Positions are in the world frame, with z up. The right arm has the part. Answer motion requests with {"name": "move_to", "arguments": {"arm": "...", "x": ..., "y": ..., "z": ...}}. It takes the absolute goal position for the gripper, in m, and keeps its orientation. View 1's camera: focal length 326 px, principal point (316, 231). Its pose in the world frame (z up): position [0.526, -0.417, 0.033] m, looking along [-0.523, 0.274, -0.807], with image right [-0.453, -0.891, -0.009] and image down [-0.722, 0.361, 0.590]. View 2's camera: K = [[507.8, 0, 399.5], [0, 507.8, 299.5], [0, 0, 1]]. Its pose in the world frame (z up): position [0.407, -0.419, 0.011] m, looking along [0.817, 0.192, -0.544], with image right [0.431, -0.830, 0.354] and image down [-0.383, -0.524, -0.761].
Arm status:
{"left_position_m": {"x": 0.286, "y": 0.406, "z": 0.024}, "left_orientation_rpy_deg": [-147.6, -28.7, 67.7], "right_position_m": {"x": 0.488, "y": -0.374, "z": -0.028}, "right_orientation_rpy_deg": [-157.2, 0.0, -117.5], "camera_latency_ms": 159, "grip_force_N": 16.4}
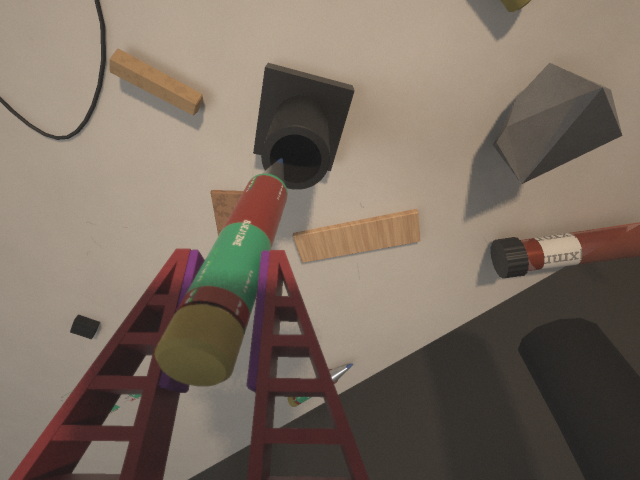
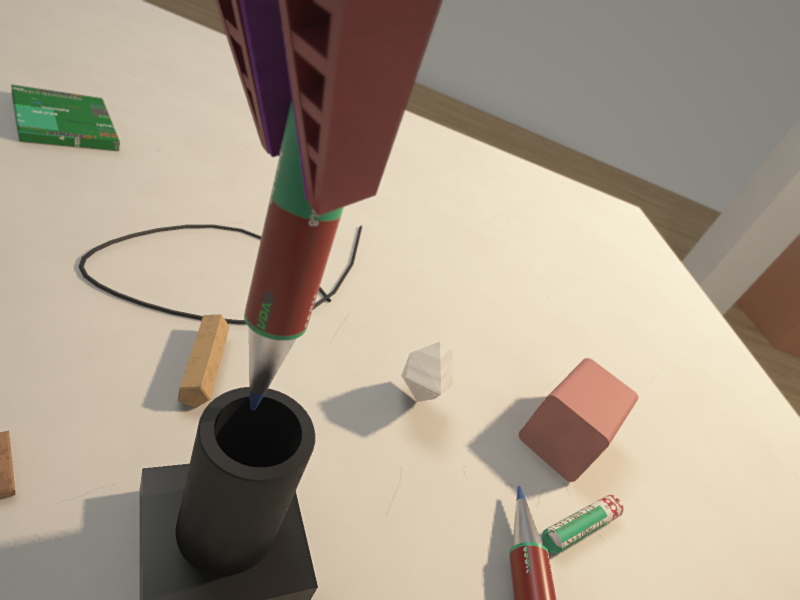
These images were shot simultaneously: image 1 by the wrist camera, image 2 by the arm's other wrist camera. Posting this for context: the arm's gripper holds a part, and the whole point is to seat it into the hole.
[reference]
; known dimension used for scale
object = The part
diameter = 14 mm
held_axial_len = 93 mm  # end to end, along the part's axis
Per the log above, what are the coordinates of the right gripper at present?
{"x": 0.488, "y": -0.374, "z": -0.028}

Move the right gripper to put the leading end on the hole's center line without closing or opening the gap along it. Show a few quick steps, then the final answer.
Now at {"x": 0.488, "y": -0.374, "z": -0.028}
Move by {"x": -0.003, "y": -0.005, "z": 0.000}
x: 0.488 - 0.003 = 0.485
y: -0.374 - 0.005 = -0.379
z: -0.028 + 0.000 = -0.028
Answer: {"name": "move_to", "arguments": {"arm": "right", "x": 0.485, "y": -0.379, "z": -0.028}}

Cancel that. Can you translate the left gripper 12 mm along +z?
{"name": "move_to", "arguments": {"arm": "left", "x": 0.286, "y": 0.406, "z": 0.036}}

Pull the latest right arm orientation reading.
[-157.2, 0.0, -117.5]
